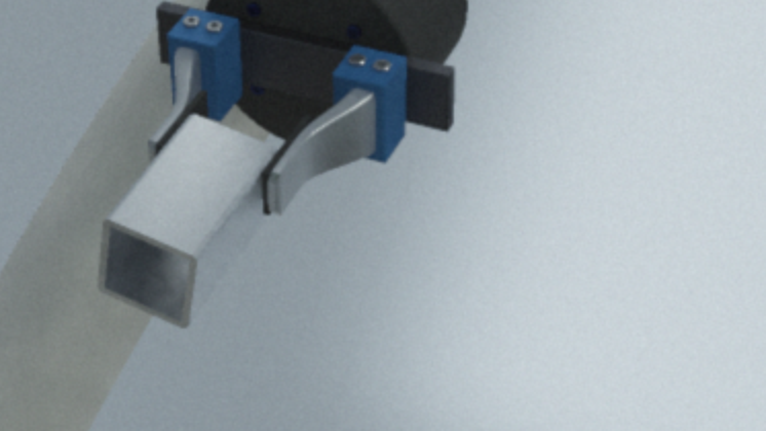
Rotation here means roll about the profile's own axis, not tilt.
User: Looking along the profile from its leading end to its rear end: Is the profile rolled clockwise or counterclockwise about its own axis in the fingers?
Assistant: clockwise
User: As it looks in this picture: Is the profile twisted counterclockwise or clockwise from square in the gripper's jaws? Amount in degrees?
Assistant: clockwise, 10°
